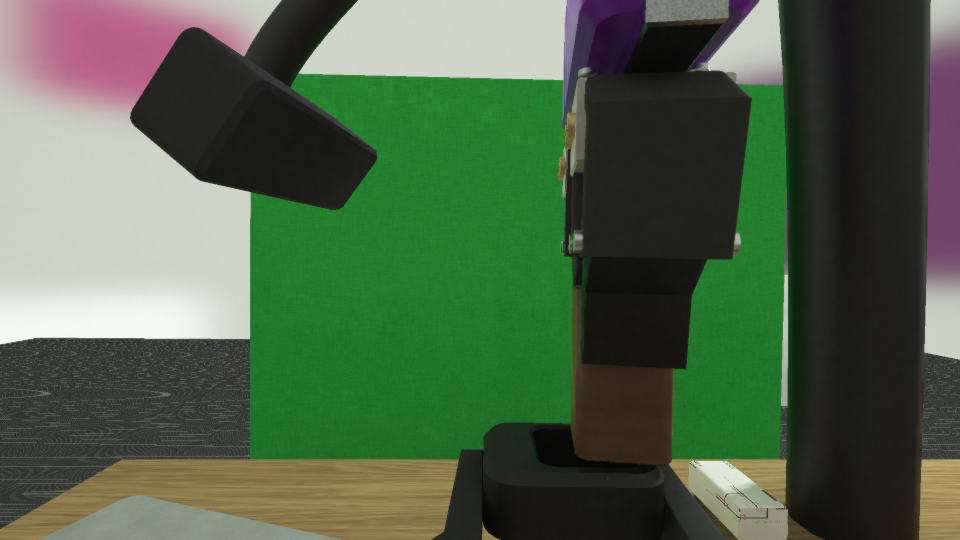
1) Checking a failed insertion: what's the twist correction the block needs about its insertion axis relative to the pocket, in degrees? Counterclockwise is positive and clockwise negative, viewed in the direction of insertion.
7°
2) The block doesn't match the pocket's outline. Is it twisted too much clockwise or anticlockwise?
clockwise
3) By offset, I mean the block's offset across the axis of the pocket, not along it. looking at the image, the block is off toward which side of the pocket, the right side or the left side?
the right side
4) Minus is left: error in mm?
9.5 mm
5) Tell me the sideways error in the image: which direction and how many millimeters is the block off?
Right, 9.5 mm
